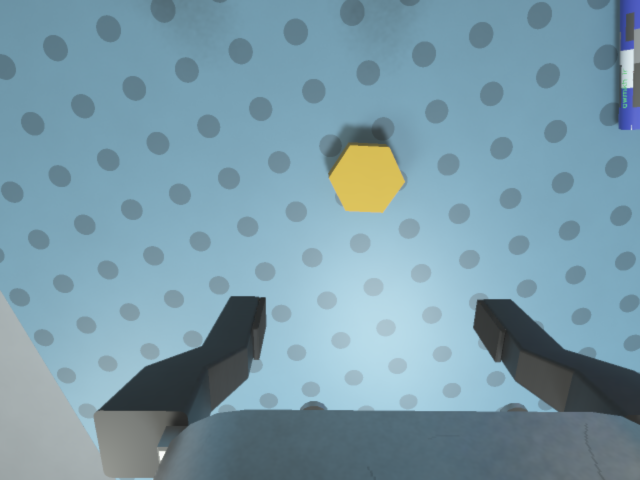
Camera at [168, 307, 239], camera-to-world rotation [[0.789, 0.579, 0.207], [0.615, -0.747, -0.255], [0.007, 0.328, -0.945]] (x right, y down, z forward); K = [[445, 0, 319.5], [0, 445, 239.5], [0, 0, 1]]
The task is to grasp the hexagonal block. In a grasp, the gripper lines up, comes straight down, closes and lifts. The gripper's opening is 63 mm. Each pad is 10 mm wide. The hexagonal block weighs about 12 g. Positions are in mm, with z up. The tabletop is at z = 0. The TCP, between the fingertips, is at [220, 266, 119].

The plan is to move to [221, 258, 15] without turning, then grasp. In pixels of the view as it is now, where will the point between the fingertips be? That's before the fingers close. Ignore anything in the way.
[339, 227]

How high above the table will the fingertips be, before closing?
15 mm

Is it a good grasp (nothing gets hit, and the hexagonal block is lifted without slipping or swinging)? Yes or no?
No
